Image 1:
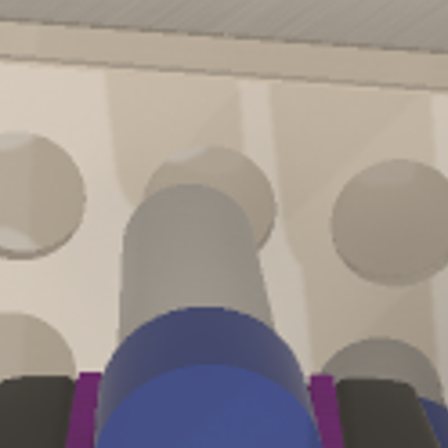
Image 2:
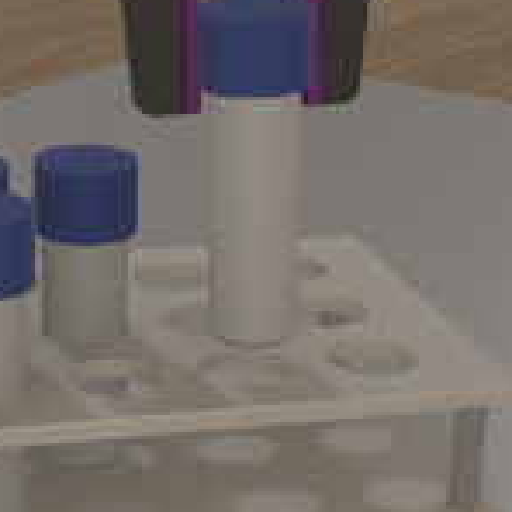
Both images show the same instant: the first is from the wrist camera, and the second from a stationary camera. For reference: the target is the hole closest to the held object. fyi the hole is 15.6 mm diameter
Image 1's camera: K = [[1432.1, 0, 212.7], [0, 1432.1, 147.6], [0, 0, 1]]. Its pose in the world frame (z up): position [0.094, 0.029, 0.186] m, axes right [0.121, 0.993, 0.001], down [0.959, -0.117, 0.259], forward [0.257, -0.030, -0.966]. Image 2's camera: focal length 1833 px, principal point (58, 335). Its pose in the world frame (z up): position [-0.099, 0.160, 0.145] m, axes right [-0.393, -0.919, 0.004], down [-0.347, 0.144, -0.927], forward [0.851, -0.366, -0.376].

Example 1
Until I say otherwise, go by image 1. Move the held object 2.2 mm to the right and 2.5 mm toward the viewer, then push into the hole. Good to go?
Not yet. Tilt the held object's back end 3° to the left, pivoting on its tip. Then make that move, and push it straight in.
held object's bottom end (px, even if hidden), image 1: (188, 244)
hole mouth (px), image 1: (208, 210)
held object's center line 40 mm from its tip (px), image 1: (202, 394)
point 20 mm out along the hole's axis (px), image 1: (208, 269)
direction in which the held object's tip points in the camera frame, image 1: [-0.05, -0.26, 0.97]
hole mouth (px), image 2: (244, 367)
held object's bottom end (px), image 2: (252, 331)
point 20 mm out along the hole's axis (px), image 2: (249, 252)
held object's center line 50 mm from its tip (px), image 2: (253, 33)
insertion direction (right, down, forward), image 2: [0.00, 0.93, 0.38]
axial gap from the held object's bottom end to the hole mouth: 5.1 mm
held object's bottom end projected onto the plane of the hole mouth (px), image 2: (251, 360)
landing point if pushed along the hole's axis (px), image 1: (189, 230)
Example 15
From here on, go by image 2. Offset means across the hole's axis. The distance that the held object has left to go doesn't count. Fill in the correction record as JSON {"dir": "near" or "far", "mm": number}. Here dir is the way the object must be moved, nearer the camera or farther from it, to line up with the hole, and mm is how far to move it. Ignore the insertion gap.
{"dir": "near", "mm": 3.1}
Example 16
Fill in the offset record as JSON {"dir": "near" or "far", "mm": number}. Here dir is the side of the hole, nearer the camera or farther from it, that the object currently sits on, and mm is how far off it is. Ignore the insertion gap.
{"dir": "far", "mm": 3.1}
